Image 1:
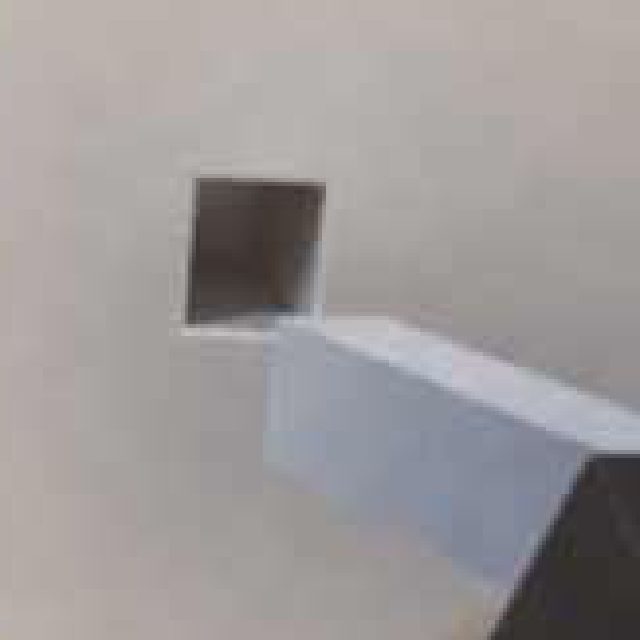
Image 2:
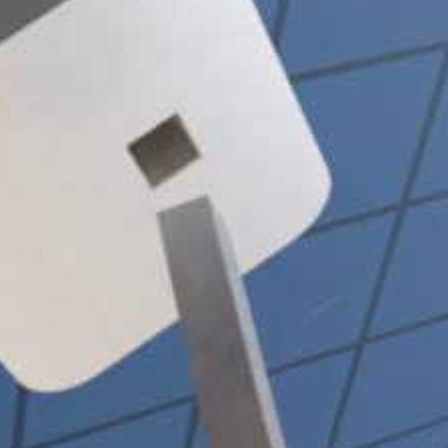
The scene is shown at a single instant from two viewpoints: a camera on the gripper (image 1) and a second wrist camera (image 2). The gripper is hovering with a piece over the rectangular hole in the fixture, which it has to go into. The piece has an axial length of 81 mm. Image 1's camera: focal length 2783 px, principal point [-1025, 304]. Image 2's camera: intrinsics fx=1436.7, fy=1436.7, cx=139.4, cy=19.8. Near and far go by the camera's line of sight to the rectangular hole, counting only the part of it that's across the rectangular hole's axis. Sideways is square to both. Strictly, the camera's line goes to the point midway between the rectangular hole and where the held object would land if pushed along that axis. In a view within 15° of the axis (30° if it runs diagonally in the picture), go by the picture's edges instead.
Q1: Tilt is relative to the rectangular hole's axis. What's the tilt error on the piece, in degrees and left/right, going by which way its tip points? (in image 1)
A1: 18.1° left
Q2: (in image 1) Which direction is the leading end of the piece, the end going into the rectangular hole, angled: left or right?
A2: left
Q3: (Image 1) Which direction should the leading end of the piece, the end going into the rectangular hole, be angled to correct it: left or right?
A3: right
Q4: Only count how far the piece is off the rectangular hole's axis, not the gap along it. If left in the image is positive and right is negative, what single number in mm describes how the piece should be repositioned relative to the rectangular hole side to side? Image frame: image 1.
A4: +2.4 mm
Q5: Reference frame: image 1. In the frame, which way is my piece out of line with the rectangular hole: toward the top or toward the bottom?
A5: bottom
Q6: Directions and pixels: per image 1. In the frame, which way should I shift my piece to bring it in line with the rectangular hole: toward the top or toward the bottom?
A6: top
